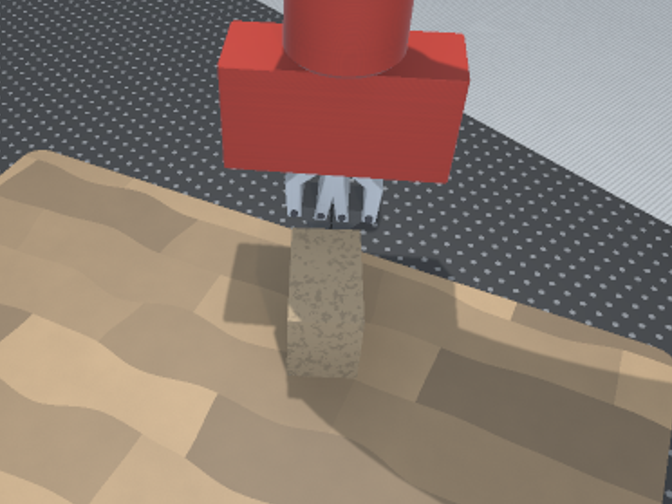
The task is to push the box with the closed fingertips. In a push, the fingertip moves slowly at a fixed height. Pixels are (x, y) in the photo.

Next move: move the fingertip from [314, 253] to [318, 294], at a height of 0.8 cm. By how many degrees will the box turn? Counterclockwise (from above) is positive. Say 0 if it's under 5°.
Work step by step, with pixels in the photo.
In the photo, it goes mostly down.
The center of mass is at [323, 301]. Projected to the push's height, it's at [322, 319].
The push's line passes through the center of mass.
Pushing down, through the center of mass, slides it with almost no turn.
Answer: 0
